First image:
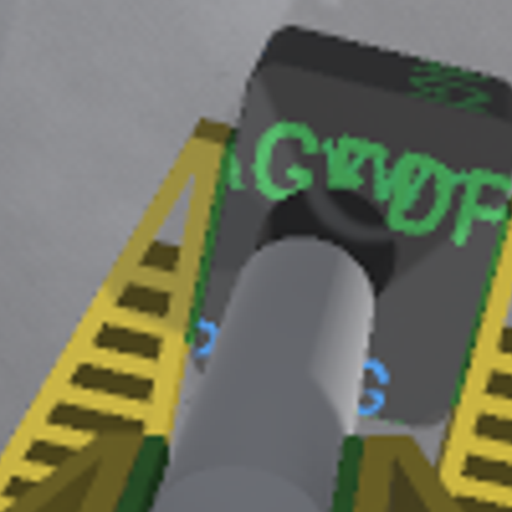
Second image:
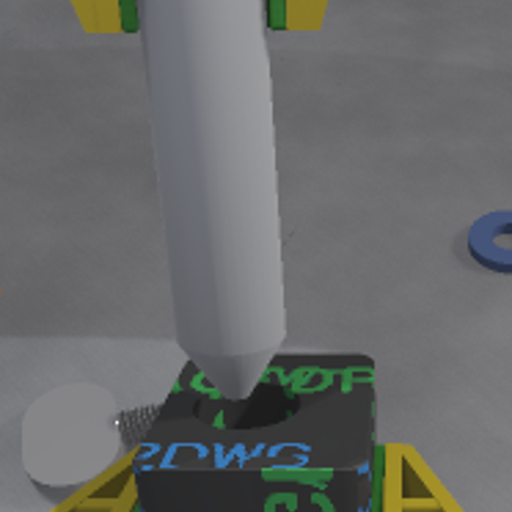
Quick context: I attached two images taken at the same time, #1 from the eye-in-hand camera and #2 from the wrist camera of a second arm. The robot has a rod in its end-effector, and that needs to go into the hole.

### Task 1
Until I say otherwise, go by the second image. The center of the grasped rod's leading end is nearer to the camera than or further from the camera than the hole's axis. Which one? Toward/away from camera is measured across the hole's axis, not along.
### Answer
Nearer
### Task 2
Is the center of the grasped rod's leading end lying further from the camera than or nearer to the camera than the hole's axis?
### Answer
Nearer
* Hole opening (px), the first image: [326, 252]
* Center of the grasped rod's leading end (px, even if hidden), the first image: [311, 273]
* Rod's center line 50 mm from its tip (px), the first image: [259, 471]
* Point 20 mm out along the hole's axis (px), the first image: [310, 317]
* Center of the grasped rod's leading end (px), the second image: [236, 394]
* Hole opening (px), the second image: [247, 404]
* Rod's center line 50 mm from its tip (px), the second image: [204, 36]
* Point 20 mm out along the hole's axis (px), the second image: [236, 280]
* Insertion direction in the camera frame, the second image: [0.00, 0.90, 0.44]
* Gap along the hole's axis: 3 mm
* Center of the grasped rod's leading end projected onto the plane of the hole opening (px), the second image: [238, 410]
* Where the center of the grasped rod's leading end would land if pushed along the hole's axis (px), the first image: [314, 264]
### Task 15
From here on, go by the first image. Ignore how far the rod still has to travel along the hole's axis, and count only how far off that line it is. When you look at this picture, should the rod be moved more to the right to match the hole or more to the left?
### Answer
right
